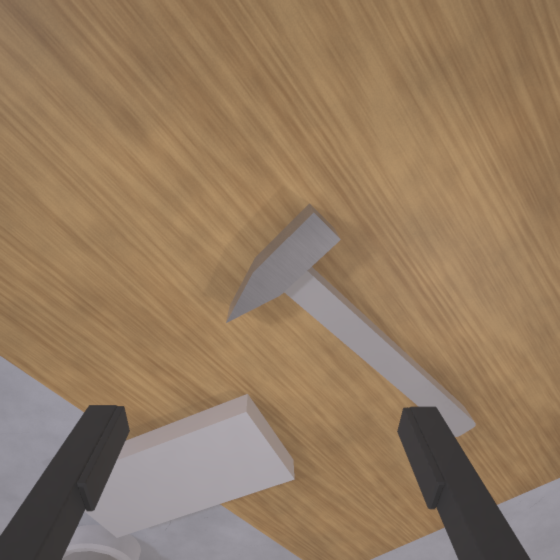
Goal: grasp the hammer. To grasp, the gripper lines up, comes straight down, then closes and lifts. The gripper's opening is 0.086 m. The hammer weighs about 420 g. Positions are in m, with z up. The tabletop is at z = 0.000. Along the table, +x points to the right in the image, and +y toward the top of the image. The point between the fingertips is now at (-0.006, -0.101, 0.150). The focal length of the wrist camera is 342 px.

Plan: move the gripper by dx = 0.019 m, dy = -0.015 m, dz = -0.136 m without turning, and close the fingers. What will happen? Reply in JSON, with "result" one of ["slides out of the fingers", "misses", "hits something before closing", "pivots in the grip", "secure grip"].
{"result": "secure grip"}
